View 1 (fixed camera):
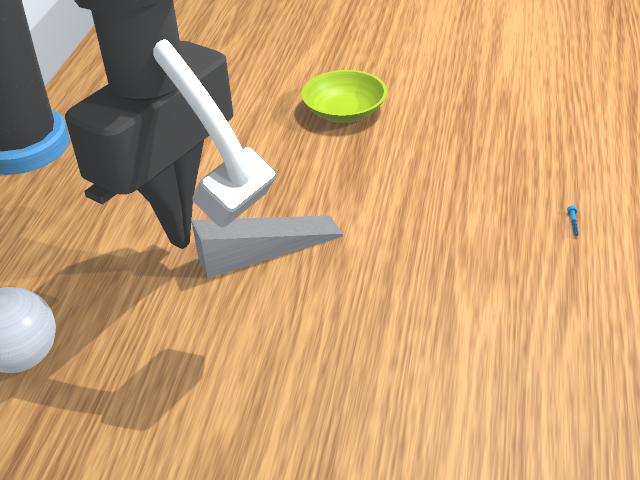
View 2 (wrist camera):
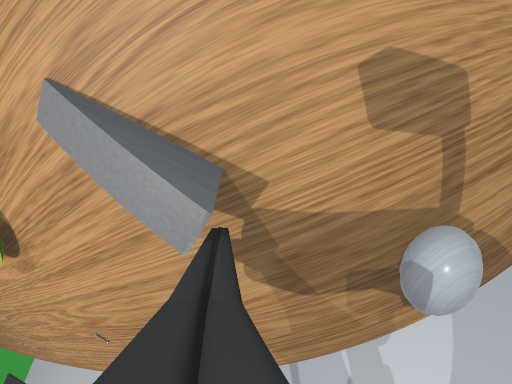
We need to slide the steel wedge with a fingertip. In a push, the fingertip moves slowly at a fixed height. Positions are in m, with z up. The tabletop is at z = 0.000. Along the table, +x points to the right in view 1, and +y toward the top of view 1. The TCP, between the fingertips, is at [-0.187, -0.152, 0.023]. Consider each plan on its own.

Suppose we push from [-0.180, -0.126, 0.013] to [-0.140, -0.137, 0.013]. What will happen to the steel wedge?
It slides, and turns counterclockwise by about 15° (seen from above).

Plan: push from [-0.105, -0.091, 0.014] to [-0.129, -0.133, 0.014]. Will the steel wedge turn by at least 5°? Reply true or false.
true

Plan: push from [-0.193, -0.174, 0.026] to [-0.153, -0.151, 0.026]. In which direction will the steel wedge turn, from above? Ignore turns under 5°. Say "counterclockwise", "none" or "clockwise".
none

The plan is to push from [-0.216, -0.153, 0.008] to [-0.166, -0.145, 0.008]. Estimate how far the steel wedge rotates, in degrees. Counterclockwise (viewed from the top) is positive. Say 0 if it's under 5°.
0

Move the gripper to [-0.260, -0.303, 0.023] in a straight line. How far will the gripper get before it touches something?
All the way

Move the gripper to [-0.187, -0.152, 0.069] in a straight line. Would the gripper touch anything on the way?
No

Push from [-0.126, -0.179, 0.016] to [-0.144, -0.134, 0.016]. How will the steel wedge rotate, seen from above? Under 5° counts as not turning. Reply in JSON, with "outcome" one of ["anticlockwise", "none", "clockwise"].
{"outcome": "clockwise"}

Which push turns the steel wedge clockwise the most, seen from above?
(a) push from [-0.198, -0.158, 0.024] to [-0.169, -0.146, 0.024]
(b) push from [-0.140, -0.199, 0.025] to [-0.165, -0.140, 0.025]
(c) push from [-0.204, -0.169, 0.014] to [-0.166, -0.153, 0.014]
(b)

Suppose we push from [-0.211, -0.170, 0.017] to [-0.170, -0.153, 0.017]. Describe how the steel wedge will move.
It slides along with almost no turn.

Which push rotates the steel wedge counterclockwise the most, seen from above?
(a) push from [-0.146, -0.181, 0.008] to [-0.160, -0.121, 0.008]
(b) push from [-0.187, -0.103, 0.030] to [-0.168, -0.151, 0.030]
(b)

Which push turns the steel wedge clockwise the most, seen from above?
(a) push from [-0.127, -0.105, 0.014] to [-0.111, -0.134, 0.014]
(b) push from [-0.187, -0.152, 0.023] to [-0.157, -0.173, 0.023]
(a)
